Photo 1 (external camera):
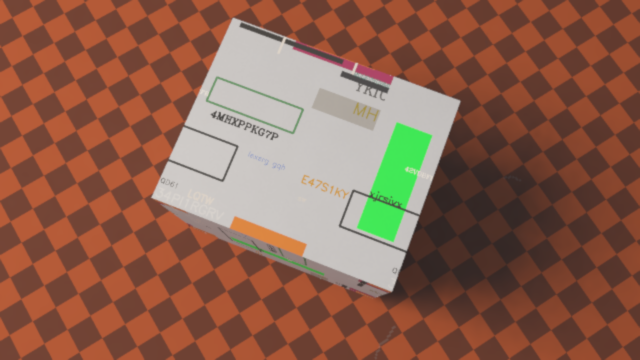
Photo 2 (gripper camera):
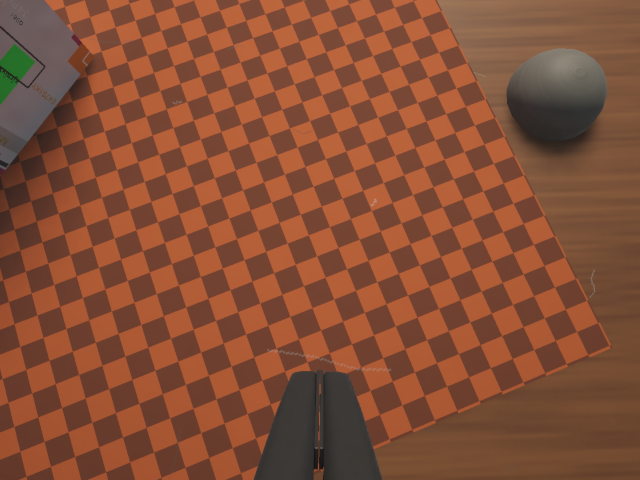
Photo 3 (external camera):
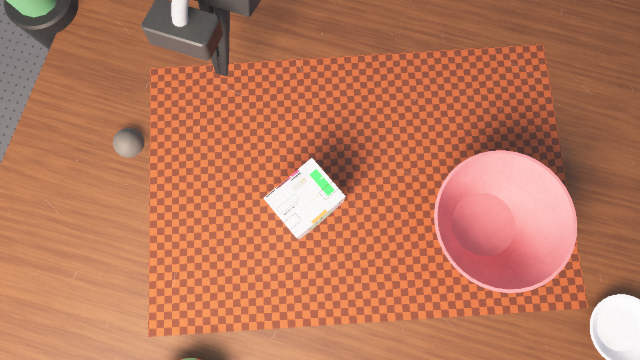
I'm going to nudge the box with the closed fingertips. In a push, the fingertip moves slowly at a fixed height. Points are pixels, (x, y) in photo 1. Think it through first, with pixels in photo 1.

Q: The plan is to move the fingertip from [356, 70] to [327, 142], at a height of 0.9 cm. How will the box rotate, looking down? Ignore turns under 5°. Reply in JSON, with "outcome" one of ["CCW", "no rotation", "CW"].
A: Center of mass: [309, 172]
The line of the push goes through the center of mass.
That leaves almost no lever to turn it.
Answer: {"outcome": "no rotation"}
